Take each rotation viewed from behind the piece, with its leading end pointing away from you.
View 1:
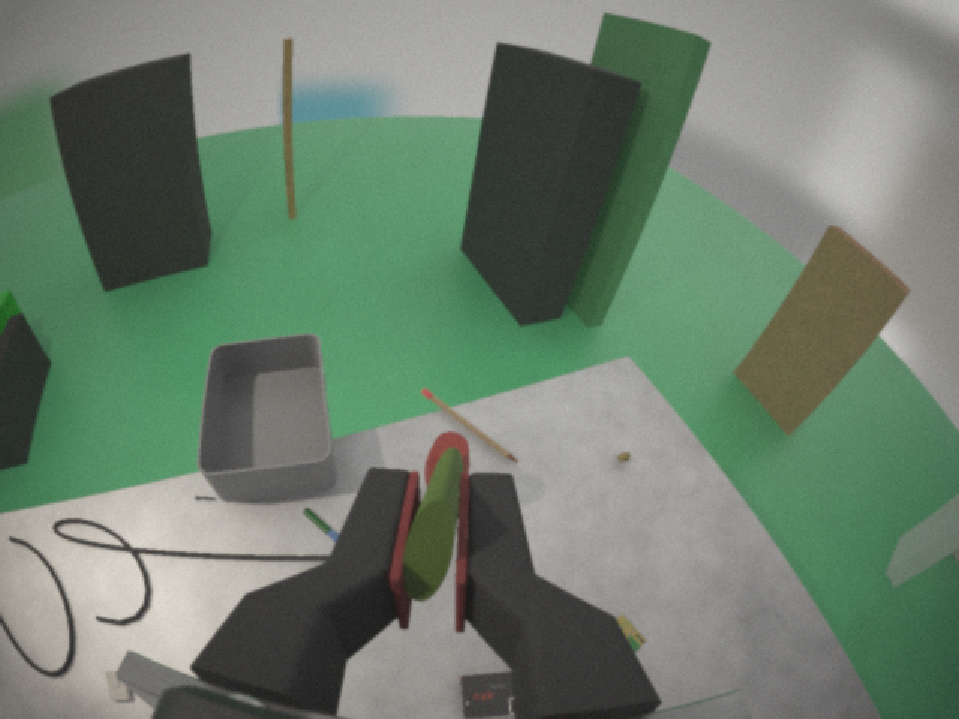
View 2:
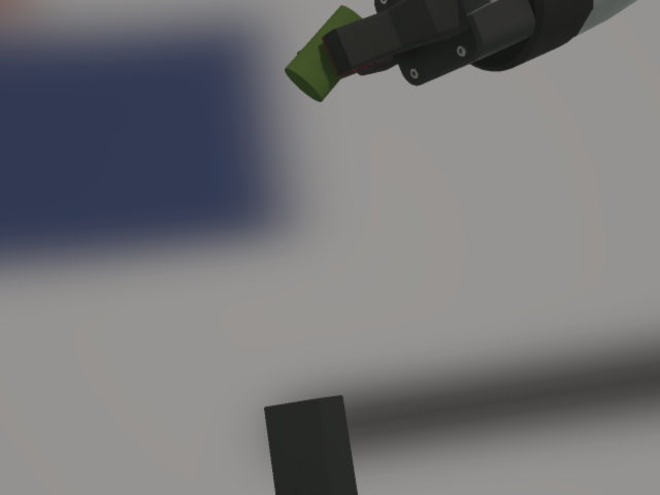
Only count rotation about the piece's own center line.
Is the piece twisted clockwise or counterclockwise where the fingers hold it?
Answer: Clockwise
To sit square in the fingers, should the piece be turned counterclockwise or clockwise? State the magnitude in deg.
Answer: Counterclockwise, 11°
